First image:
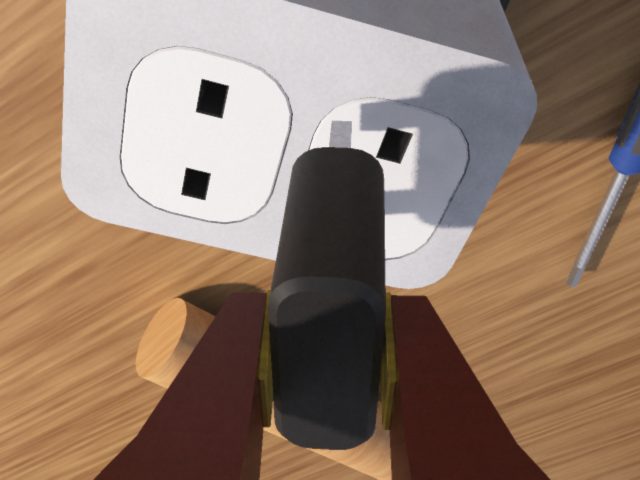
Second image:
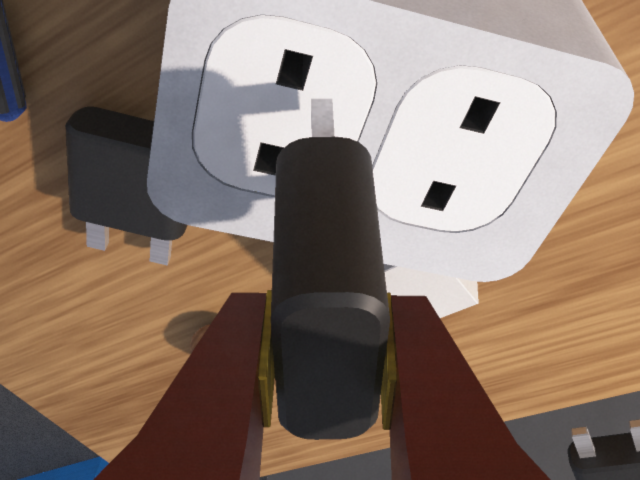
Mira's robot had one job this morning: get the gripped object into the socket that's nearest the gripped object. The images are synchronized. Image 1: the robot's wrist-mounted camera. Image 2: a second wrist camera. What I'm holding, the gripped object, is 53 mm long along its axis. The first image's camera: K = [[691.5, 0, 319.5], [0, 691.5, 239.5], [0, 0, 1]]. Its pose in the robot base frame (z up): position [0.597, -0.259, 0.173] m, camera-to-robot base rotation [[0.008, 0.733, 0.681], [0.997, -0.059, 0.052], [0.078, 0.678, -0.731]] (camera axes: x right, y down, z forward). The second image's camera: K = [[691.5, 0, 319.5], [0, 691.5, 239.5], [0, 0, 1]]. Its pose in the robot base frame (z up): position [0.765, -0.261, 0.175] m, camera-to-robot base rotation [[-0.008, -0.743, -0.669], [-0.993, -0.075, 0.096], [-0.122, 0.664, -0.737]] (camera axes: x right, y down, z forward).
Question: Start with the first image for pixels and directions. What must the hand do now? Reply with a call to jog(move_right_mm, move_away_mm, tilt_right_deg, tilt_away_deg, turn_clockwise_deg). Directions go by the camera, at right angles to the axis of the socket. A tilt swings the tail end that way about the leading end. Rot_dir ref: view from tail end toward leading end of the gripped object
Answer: jog(7.9, 5.9, 1, 2, 15)
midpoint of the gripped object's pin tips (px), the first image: [340, 180]
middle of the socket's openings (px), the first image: [377, 186]
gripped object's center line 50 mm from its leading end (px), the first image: [326, 365]
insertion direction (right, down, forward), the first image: [0.04, -0.66, 0.75]
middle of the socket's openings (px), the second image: [281, 117]
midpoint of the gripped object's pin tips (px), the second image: [321, 156]
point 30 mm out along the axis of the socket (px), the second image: [273, 216]
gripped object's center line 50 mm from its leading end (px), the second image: [328, 366]
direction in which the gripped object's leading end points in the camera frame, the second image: [-0.02, -0.72, 0.69]
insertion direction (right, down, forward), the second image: [0.00, -0.69, 0.72]
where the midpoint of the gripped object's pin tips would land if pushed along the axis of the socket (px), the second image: [321, 140]
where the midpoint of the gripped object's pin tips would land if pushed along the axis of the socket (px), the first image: [340, 164]

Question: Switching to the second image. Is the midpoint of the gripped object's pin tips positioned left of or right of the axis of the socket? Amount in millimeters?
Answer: right, 8.4 mm

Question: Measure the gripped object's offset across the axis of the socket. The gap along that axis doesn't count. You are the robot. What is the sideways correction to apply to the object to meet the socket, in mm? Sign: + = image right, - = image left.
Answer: -8.4 mm

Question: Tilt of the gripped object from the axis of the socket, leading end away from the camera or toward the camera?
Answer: toward

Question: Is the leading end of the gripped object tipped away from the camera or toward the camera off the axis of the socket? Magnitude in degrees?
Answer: toward, 2 deg
